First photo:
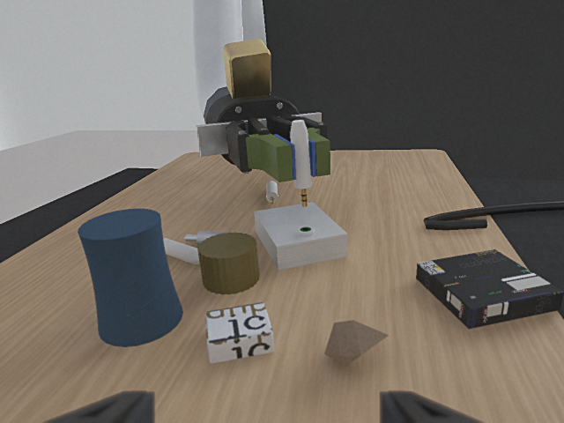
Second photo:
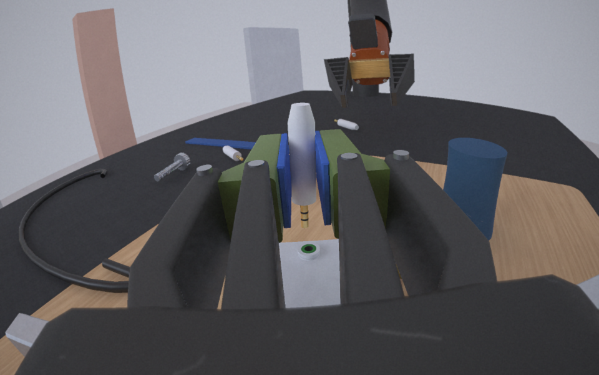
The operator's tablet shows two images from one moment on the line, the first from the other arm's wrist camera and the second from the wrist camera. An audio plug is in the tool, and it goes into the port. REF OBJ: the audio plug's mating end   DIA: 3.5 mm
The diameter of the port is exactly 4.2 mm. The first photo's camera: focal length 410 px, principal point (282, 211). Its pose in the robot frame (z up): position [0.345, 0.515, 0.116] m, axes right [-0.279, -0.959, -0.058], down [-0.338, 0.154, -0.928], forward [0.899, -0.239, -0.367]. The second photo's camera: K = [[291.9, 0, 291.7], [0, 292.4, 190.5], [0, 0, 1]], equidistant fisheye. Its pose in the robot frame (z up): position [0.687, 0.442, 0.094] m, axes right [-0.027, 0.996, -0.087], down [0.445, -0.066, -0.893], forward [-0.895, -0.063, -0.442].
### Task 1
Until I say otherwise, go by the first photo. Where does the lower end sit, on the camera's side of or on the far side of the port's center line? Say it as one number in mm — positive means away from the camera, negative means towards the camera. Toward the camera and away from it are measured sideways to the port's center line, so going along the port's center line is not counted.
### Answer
3

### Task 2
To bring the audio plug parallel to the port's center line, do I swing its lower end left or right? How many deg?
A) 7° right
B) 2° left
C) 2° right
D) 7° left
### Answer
B

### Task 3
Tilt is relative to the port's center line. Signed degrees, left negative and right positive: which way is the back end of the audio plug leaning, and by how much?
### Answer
-2°
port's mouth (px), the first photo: (305, 229)
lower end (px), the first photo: (304, 206)
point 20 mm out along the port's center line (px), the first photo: (304, 200)
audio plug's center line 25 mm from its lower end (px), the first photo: (301, 169)
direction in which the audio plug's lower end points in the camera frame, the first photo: [0.10, 0.92, 0.38]
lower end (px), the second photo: (304, 227)
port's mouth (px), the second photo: (308, 248)
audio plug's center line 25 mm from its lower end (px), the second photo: (303, 175)
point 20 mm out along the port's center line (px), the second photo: (306, 213)
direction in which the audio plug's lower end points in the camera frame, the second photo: [0.05, 0.90, 0.44]
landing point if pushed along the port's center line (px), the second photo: (306, 252)
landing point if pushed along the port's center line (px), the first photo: (305, 227)

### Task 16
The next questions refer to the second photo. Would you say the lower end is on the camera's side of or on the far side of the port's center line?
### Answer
camera's side

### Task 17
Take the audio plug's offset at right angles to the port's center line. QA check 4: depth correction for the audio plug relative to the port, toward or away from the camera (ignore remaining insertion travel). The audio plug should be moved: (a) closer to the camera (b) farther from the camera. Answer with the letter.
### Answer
b
